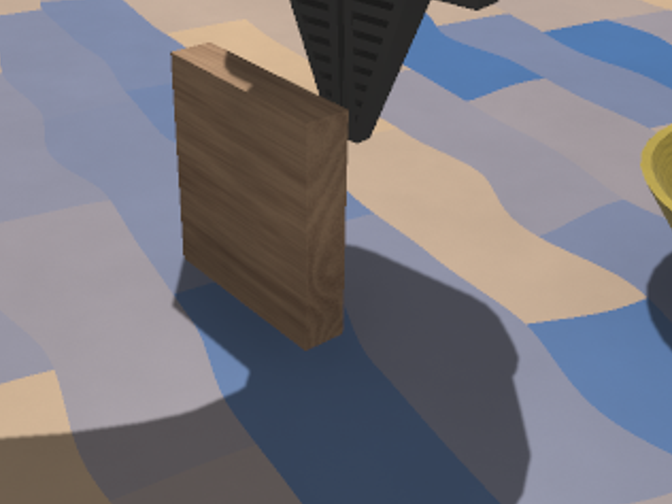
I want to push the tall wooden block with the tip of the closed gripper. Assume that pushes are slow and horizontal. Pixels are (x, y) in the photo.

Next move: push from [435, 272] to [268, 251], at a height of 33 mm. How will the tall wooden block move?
It slides, and turns clockwise by about 30° (seen from above).
